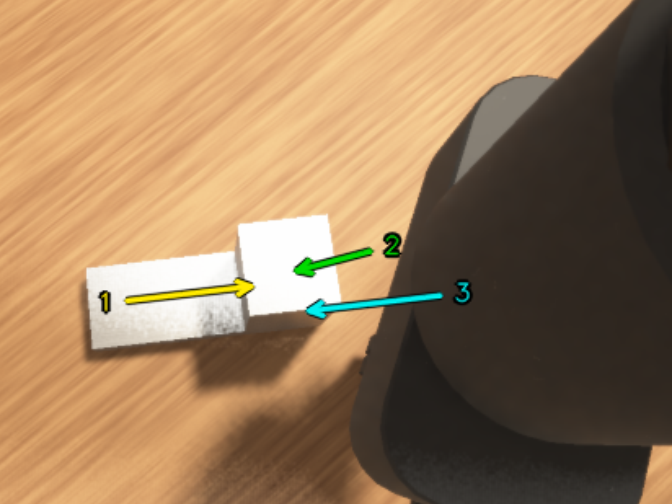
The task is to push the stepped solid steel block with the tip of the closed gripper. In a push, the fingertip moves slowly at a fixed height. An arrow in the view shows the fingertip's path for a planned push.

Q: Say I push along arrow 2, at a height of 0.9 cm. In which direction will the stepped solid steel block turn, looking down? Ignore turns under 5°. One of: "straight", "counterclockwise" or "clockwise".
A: straight
